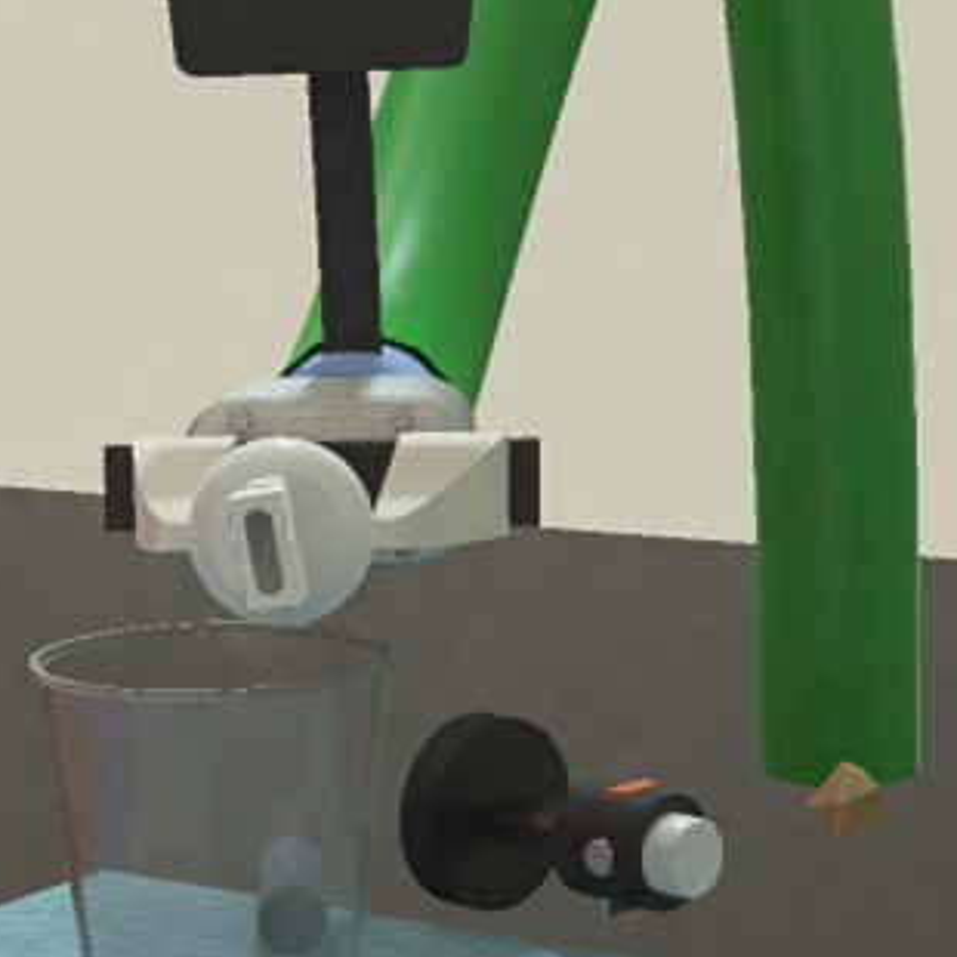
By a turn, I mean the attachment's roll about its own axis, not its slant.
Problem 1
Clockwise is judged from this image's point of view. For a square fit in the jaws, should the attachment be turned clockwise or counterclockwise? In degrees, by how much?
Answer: Clockwise, 9 degrees
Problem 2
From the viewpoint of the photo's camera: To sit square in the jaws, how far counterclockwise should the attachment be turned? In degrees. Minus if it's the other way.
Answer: -9
